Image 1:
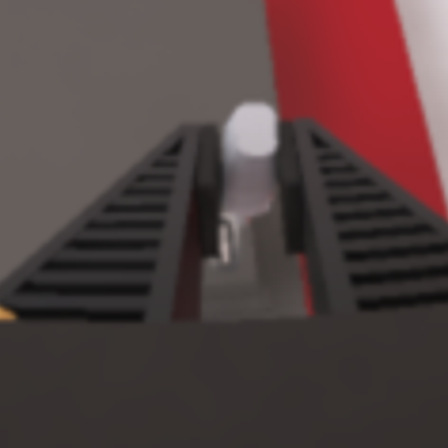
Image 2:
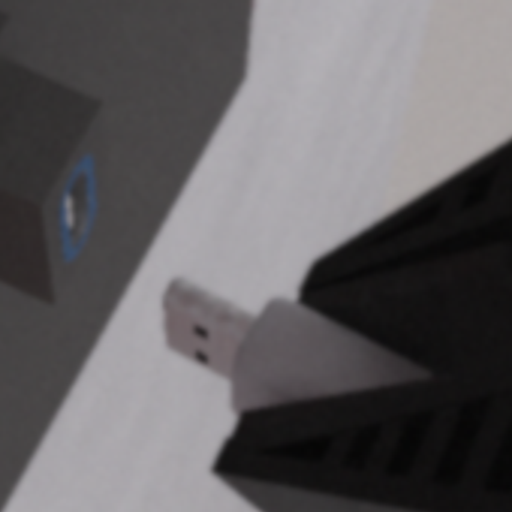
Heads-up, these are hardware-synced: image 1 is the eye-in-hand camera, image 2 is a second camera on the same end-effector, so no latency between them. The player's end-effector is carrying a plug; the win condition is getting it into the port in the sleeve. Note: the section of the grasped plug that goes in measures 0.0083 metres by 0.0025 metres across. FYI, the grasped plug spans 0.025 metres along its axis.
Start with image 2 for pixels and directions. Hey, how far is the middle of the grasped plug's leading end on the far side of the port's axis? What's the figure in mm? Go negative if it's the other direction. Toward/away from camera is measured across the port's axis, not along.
0.9
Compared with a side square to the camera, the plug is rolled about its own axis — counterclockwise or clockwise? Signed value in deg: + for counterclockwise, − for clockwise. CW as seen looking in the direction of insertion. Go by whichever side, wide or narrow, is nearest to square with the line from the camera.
-26.4
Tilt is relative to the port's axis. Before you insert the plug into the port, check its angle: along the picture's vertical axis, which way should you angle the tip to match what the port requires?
Down
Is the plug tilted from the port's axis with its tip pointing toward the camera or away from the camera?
away
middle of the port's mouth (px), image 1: (224, 241)
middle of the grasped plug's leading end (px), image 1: (241, 202)
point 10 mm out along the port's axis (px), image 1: (222, 215)
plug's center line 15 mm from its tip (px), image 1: (249, 162)
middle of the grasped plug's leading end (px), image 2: (171, 311)
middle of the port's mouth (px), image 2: (77, 209)
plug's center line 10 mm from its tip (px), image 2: (289, 373)
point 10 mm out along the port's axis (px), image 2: (201, 266)
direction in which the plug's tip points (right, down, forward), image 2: [-0.87, -0.47, 0.15]
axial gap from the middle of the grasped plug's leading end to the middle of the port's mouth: 9.1 mm
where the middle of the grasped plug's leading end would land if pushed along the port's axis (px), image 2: (59, 260)
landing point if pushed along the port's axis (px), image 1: (242, 227)
